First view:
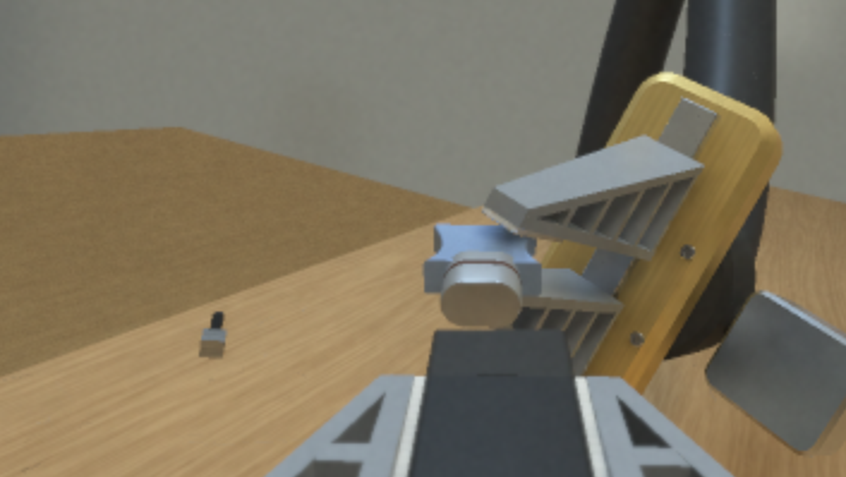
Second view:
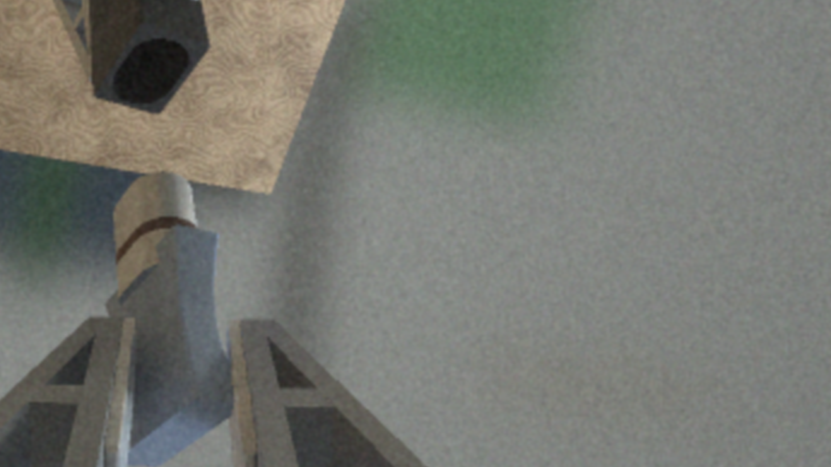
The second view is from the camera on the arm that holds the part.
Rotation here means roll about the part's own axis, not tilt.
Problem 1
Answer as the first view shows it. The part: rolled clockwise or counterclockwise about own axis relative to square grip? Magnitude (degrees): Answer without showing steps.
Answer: Counterclockwise, 28°
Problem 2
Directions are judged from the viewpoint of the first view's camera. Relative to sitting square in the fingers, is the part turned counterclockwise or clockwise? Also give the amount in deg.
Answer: Counterclockwise, 28°
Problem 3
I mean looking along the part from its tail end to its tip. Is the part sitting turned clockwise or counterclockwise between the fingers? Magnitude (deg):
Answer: Clockwise, 28°
